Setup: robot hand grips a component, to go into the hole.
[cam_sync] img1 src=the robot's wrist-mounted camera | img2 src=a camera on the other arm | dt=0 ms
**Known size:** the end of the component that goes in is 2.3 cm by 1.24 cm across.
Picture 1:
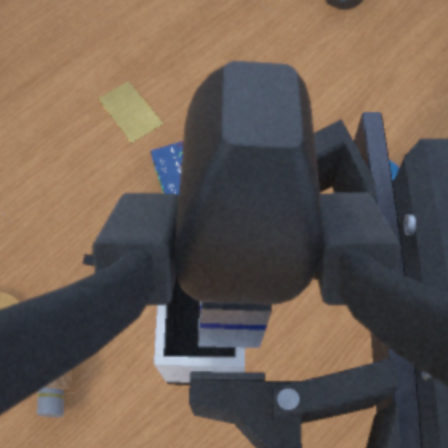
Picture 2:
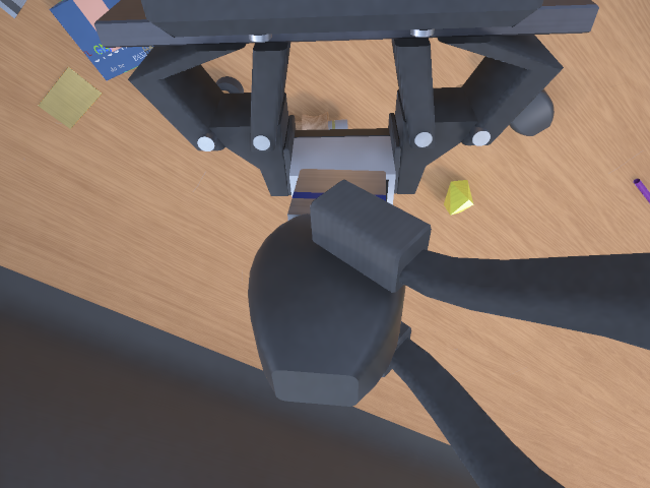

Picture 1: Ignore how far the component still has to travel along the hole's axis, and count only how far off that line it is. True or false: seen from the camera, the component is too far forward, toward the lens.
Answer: True
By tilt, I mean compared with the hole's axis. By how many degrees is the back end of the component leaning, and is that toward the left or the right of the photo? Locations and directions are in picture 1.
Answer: 5.9°, toward the right.
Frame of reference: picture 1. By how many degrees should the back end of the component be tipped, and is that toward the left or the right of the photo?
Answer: 5.9°, toward the left.
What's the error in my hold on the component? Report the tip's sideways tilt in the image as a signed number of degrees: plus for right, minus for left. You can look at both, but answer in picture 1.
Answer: -5.9°
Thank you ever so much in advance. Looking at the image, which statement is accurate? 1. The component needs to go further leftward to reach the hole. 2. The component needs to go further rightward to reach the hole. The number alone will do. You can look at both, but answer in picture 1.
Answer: 1
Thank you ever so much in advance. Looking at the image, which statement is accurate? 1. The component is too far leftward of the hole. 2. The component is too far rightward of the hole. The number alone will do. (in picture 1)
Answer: 2
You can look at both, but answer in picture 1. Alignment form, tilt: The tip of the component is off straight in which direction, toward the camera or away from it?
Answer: The tip is off straight by 3.9° toward the camera.
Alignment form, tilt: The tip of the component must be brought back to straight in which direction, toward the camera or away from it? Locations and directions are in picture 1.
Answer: The tip must be brought back 3.9° away from the camera.
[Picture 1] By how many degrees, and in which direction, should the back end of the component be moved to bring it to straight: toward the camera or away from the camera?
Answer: 3.9°, toward the camera
